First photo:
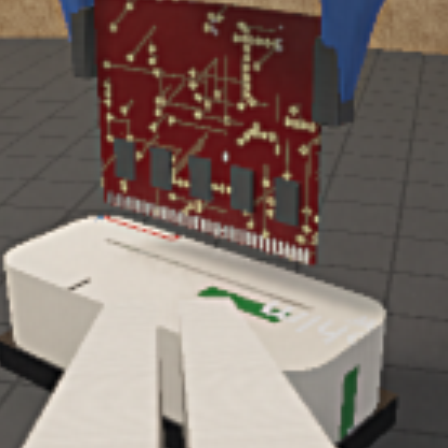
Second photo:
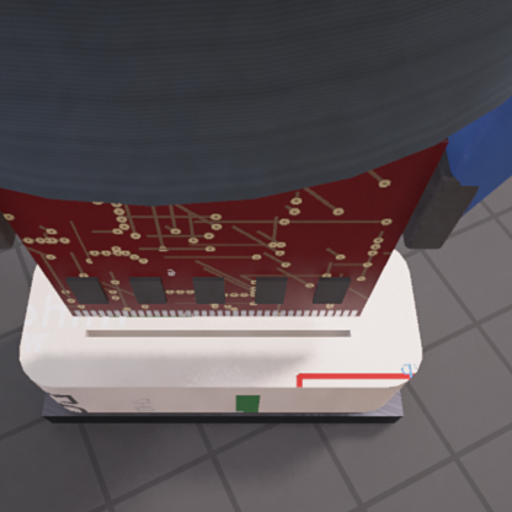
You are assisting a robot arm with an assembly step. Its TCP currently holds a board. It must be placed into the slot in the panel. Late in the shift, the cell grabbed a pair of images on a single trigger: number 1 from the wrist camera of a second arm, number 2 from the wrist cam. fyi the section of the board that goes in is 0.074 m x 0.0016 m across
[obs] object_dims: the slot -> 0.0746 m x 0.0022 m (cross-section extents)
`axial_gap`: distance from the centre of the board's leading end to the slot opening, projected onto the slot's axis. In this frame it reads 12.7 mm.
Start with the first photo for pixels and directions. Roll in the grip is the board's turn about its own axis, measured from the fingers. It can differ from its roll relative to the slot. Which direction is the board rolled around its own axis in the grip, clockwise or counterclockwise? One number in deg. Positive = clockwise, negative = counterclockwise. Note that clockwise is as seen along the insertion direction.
0.0
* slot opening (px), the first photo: (202, 272)
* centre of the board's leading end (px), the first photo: (201, 230)
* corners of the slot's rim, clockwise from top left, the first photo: (107, 242), (112, 239), (312, 307), (307, 310)
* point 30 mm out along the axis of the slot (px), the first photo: (200, 170)
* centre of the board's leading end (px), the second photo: (216, 314)
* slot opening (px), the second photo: (218, 333)
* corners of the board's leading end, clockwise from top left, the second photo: (79, 311), (353, 311), (353, 317), (79, 317)
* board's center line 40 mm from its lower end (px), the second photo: (209, 226)
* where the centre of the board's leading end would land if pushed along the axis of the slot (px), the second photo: (218, 333)
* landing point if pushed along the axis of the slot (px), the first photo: (202, 272)
